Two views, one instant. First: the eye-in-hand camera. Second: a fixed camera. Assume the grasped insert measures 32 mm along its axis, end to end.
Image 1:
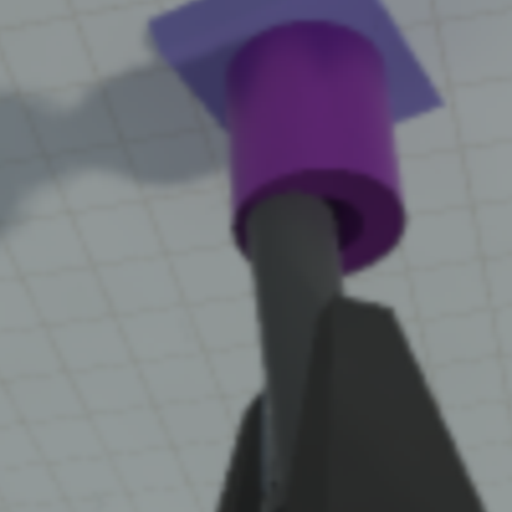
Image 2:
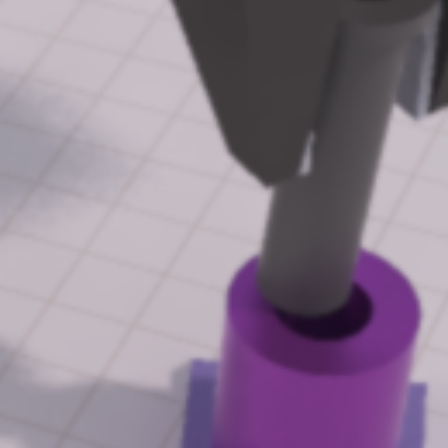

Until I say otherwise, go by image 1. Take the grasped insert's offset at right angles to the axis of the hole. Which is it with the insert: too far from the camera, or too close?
Too close to the camera, 1.4 mm.

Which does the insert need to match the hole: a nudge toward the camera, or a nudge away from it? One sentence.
It needs a nudge away from the camera.

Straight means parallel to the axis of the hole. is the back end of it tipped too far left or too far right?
right

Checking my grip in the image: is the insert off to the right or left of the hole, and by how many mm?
Left, 2.6 mm
